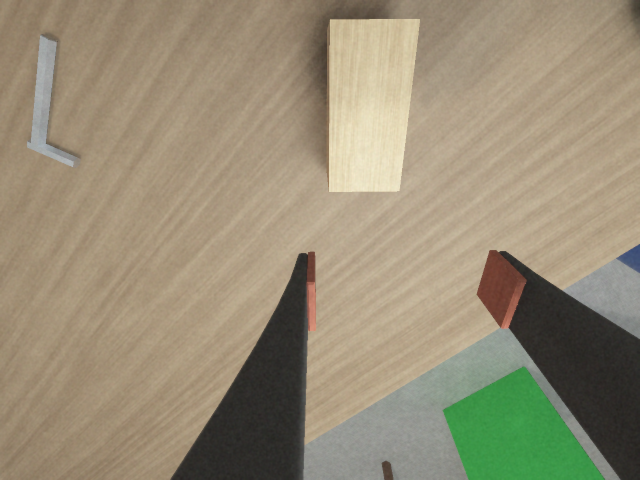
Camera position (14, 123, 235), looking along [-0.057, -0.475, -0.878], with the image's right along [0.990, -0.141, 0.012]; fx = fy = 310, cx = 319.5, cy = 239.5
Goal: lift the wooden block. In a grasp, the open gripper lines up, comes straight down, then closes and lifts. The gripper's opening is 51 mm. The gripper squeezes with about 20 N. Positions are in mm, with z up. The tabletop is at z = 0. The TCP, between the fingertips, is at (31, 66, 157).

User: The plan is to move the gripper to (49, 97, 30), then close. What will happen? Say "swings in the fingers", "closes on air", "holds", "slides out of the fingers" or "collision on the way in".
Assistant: collision on the way in

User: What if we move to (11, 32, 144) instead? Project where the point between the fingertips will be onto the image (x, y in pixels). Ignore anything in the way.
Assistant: (341, 329)

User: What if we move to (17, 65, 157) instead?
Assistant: (351, 280)
